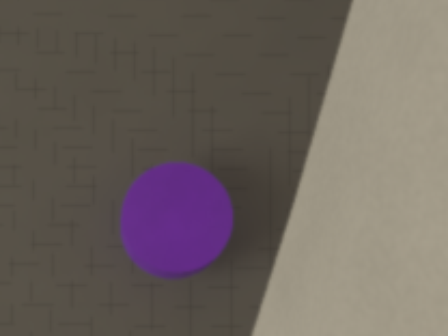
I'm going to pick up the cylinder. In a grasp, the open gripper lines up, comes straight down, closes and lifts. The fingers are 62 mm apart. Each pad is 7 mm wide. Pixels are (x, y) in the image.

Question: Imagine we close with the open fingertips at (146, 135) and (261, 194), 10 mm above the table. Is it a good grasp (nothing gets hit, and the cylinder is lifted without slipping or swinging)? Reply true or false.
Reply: false
